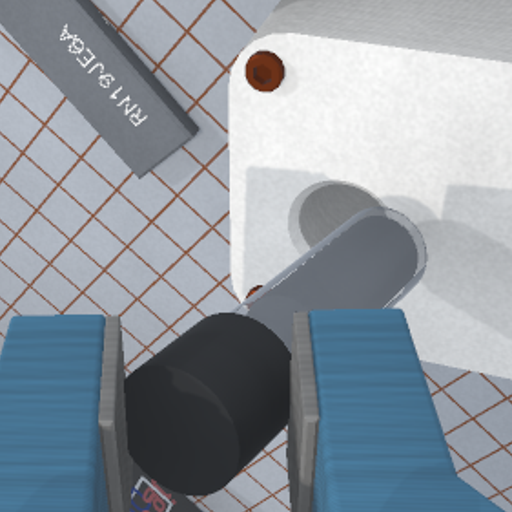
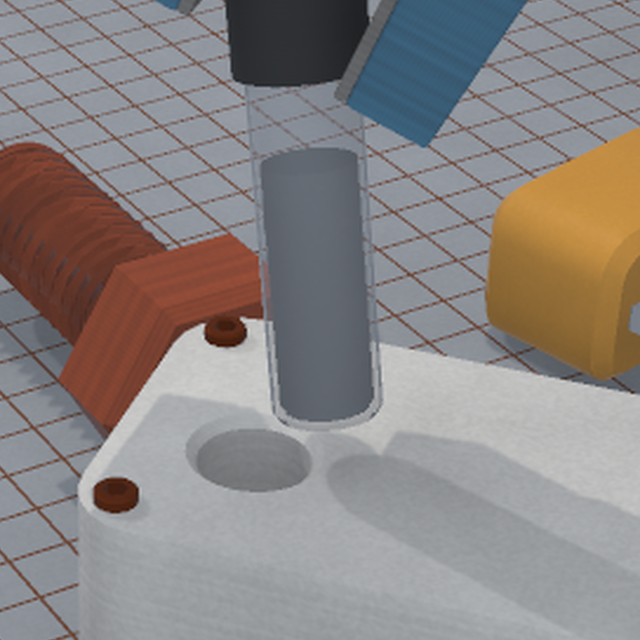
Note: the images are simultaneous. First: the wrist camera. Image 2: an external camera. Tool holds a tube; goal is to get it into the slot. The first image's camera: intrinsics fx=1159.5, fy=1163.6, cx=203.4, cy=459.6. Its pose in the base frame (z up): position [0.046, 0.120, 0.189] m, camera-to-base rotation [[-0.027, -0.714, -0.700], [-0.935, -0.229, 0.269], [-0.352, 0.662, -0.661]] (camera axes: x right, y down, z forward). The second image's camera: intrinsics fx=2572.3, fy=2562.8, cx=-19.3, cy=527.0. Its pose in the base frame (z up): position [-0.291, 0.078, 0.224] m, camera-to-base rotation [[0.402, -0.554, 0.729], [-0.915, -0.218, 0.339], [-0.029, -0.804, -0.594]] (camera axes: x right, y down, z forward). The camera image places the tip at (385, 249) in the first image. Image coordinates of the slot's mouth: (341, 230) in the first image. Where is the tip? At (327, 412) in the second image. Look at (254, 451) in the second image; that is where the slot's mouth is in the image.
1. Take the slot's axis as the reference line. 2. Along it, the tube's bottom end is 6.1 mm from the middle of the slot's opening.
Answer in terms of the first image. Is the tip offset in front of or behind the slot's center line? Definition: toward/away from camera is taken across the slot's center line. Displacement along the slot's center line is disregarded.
in front

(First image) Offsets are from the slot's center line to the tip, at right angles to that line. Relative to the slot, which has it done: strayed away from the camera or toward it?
toward

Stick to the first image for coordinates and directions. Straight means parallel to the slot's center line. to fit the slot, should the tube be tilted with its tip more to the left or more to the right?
left

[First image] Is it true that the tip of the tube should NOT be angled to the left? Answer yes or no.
no
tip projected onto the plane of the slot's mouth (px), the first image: (396, 226)
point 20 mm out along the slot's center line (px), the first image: (300, 310)
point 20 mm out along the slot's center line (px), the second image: (260, 308)
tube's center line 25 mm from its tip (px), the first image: (304, 320)
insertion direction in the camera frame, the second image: [0.03, 0.80, 0.59]
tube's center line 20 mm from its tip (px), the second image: (315, 250)
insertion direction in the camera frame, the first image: [0.35, -0.66, 0.66]

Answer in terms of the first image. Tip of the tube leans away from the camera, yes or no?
Yes

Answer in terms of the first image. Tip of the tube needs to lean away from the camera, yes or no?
No
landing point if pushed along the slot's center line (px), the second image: (325, 455)
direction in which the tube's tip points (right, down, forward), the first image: [0.51, -0.48, 0.71]

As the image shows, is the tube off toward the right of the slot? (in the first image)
Yes
